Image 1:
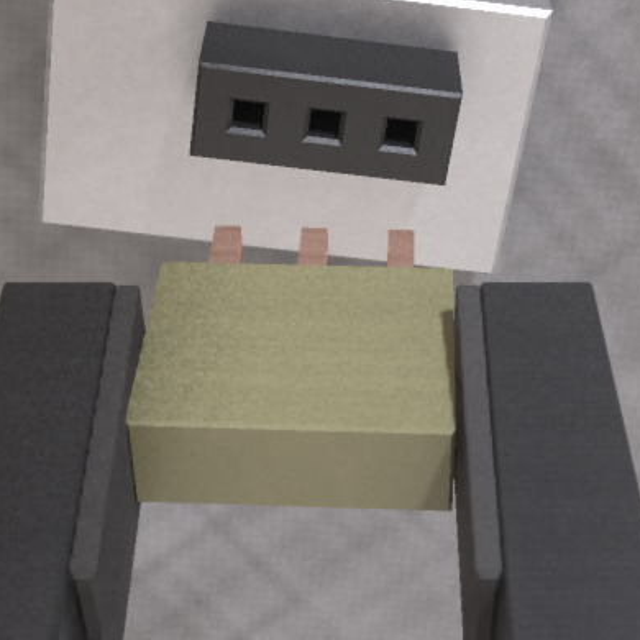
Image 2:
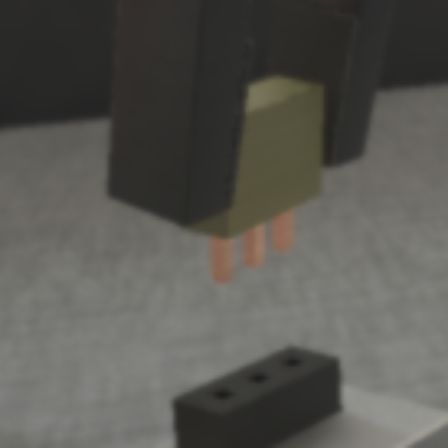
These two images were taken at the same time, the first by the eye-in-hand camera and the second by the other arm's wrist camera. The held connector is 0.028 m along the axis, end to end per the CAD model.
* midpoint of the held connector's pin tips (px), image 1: (314, 237)
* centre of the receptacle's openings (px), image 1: (324, 126)
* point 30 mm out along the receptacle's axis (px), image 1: (316, 300)
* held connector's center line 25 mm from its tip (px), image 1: (293, 441)
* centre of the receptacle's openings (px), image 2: (258, 376)
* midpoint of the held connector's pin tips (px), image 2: (254, 264)
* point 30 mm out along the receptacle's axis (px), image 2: (248, 198)
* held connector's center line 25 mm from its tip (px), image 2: (253, 113)
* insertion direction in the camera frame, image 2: [0.01, 0.97, 0.24]
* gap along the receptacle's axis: 19 mm
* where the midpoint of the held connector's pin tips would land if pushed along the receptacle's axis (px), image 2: (260, 377)
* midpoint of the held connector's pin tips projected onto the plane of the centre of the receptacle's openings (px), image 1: (320, 132)
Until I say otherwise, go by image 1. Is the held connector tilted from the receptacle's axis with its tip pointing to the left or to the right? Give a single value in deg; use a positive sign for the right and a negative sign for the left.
2
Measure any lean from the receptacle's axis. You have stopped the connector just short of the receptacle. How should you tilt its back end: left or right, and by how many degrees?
Right, 2°
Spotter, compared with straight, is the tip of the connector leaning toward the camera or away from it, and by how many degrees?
Toward the camera, 5°
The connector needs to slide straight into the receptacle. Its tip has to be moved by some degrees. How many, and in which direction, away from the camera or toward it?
5 degrees, away from the camera.
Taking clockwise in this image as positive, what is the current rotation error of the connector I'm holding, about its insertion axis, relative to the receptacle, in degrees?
-8°
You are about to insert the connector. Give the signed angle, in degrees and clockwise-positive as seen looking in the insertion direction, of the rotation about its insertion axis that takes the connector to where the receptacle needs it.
+8°
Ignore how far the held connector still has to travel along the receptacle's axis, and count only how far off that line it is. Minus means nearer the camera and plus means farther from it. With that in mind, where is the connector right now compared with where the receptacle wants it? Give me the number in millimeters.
+1 mm
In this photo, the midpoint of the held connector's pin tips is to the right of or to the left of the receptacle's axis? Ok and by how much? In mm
0 mm
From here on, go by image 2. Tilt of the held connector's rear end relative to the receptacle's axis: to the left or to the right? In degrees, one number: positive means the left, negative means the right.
-3
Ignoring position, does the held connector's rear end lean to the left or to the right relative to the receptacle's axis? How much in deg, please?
right, 3°
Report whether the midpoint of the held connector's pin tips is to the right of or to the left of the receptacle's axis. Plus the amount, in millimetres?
0 mm
